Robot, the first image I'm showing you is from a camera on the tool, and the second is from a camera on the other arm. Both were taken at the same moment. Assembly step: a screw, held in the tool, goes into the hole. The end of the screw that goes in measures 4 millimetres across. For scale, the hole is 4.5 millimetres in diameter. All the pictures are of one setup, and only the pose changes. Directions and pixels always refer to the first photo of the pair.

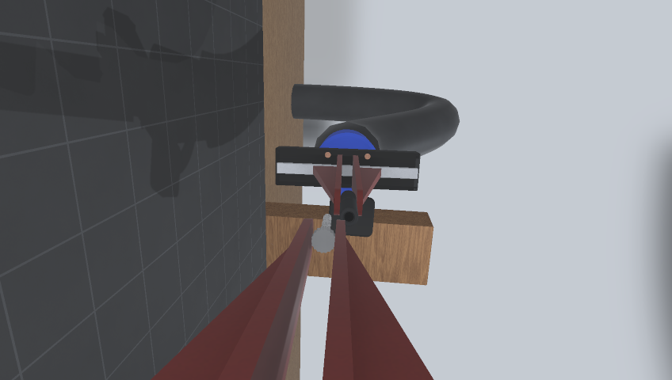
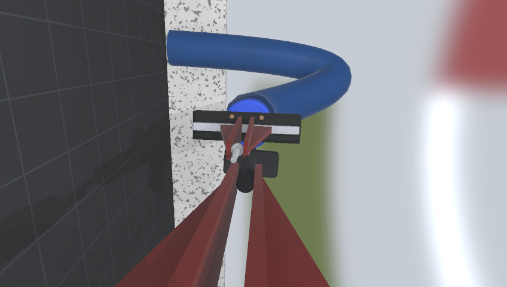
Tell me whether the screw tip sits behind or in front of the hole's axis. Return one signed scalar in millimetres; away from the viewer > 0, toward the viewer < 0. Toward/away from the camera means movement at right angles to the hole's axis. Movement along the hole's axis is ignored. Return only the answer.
0.7
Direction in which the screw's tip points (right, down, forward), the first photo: [0.02, -0.20, 0.98]

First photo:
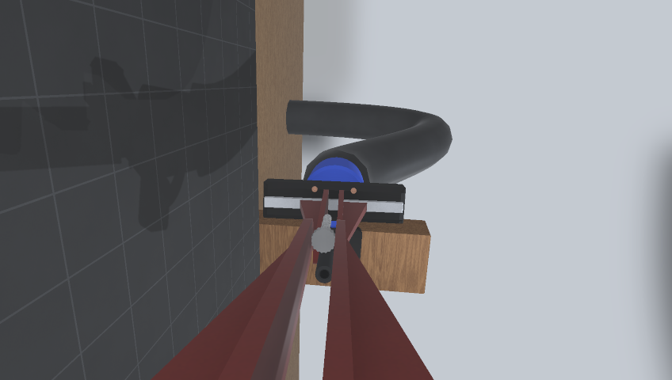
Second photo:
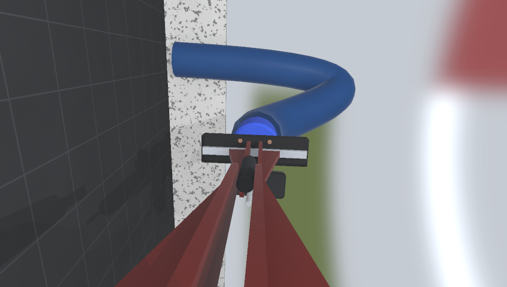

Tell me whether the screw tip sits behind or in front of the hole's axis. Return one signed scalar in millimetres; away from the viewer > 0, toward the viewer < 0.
-28.2
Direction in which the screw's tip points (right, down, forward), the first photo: [0.02, -0.19, 0.98]

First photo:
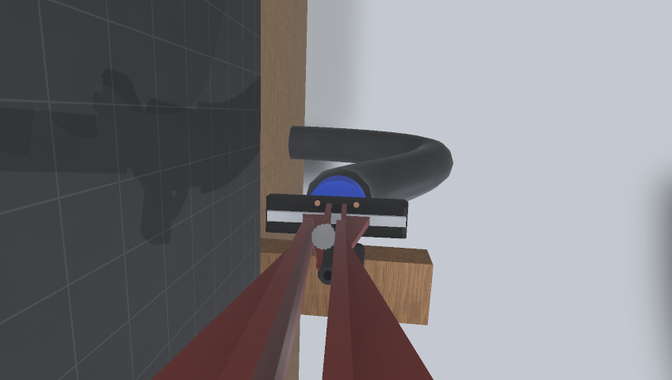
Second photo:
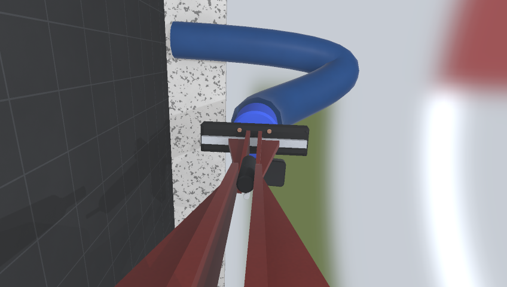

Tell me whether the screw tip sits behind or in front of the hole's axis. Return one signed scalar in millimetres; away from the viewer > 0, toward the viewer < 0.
-23.0
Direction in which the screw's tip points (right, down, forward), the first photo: [0.03, -0.01, 1.00]
